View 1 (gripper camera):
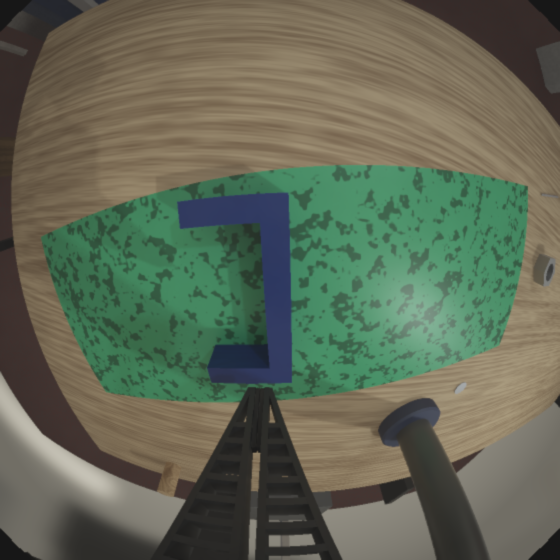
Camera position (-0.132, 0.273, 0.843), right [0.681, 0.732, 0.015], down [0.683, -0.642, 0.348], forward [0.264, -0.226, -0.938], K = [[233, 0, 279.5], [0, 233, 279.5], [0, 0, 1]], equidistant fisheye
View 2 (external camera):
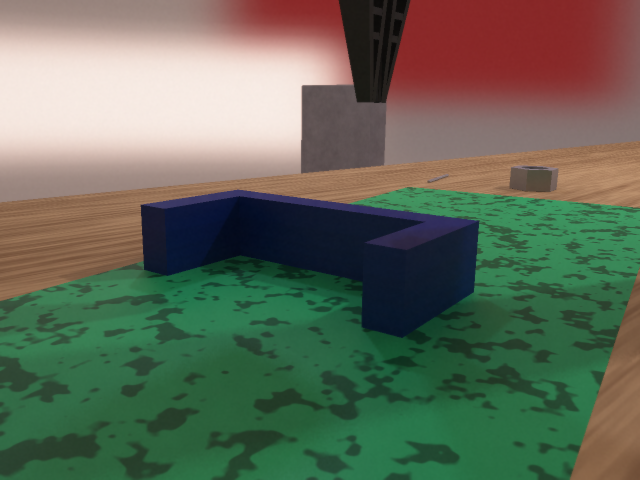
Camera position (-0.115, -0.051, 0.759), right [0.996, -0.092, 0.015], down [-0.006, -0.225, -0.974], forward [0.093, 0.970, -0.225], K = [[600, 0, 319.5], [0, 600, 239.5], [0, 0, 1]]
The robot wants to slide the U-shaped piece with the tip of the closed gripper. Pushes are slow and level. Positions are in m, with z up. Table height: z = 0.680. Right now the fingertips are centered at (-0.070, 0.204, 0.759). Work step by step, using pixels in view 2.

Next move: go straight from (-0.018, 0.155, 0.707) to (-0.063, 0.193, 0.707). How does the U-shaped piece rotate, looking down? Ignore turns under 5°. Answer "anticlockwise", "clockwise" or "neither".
Center of mass: (315, 242)
Path: (529, 250) to (388, 229)
The line of the push goes through the center of mass.
That leaves almost no lever to turn it.
Answer: neither
